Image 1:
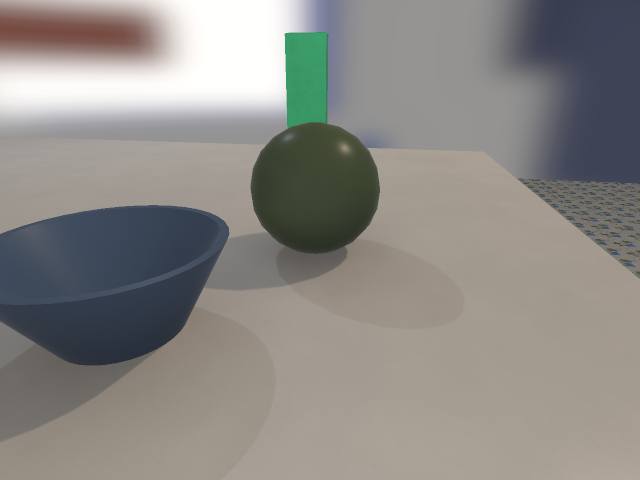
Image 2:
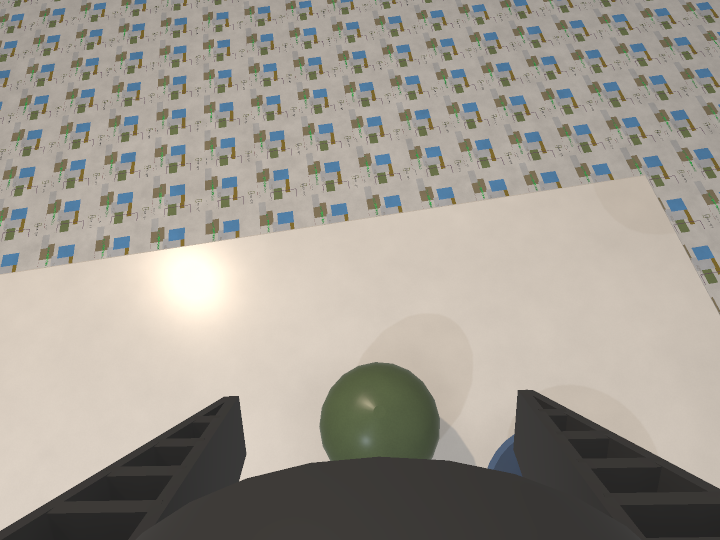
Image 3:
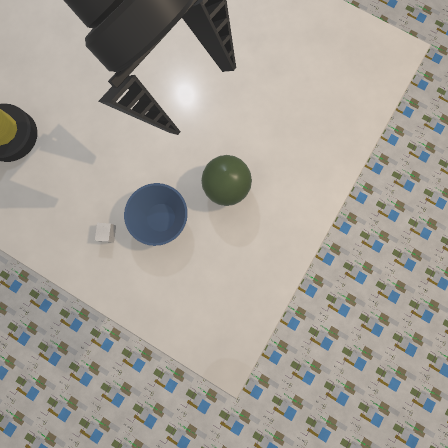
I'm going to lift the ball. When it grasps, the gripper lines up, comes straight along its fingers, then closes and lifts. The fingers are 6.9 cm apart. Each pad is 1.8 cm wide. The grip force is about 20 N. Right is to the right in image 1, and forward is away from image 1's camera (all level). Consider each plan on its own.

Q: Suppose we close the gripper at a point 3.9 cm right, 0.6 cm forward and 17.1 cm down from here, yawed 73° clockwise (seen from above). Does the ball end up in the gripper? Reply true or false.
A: false

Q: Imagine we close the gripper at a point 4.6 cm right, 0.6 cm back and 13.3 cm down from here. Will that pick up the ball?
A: No

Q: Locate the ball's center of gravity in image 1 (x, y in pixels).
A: (315, 189)

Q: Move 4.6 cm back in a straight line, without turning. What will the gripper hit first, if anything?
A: Nothing

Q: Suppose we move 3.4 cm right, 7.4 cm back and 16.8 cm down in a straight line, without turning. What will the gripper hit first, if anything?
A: The ball
